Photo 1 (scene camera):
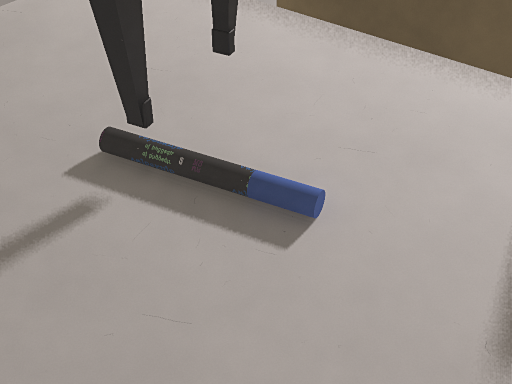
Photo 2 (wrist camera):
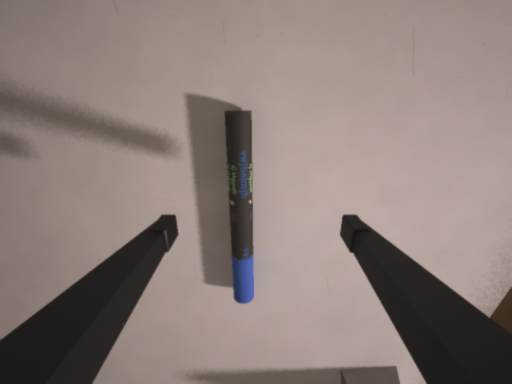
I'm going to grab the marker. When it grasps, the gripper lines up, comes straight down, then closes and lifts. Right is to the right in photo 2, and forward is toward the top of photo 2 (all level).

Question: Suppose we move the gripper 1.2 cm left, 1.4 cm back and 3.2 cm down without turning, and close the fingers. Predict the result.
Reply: The fingers miss it, and close on air.

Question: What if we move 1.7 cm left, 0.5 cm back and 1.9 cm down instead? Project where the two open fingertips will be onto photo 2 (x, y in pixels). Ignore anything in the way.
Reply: (159, 216) and (299, 216)

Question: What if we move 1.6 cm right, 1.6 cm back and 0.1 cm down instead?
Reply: (211, 250) and (366, 250)

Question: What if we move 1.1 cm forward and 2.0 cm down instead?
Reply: (186, 190) and (331, 190)
